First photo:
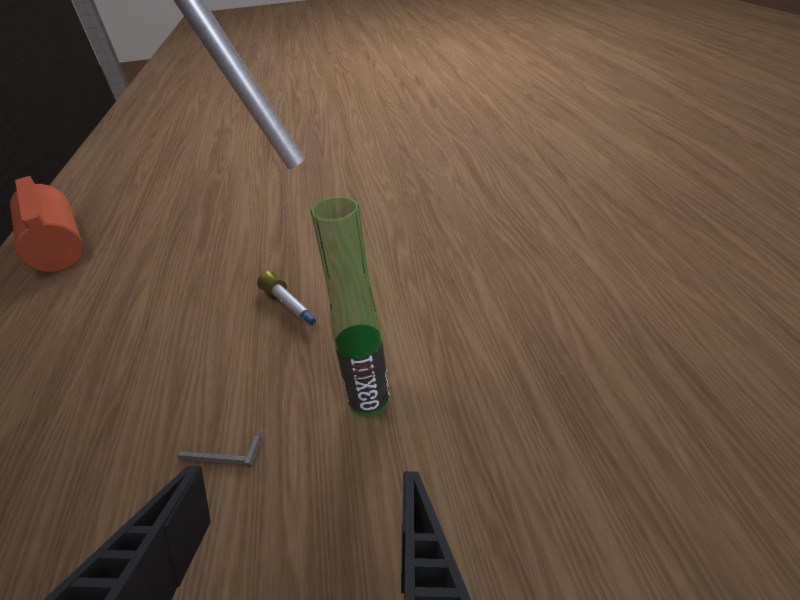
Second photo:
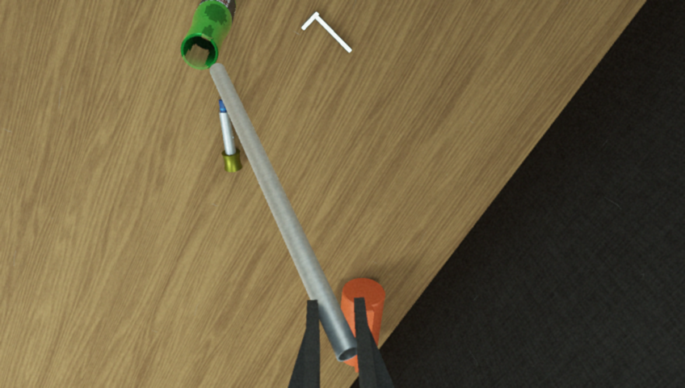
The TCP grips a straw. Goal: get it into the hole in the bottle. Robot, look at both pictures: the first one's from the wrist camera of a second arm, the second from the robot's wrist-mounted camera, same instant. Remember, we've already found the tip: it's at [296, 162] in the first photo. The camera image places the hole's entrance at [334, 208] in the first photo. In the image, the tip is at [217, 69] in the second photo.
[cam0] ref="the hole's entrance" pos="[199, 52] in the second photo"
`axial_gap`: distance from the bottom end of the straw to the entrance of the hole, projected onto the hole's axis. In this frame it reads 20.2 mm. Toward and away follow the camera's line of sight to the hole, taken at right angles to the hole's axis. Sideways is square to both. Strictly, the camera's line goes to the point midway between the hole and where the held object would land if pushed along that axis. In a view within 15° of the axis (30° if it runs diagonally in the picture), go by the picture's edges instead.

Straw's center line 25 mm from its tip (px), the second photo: [231, 100]
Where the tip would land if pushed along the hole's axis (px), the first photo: [307, 215]
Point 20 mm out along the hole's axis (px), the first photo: [325, 156]
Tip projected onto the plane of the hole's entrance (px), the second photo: [221, 57]

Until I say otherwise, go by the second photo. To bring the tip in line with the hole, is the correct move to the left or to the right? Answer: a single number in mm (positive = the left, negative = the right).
+10.1

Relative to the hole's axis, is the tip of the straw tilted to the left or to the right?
Left

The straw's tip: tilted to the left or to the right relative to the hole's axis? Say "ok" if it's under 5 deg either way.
Left

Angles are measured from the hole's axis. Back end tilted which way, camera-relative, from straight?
Away from the camera.

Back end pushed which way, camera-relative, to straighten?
Toward the camera.
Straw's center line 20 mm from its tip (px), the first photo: [259, 107]
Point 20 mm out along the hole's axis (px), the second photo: [194, 64]
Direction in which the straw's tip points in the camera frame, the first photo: [0.44, 0.69, 0.58]
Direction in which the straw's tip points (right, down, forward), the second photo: [-0.40, -0.67, 0.63]

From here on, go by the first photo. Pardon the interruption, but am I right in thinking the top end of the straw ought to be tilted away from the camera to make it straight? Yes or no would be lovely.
No

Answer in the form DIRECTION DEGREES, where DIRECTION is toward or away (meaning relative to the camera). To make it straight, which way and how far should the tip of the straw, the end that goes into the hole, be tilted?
away 5.9
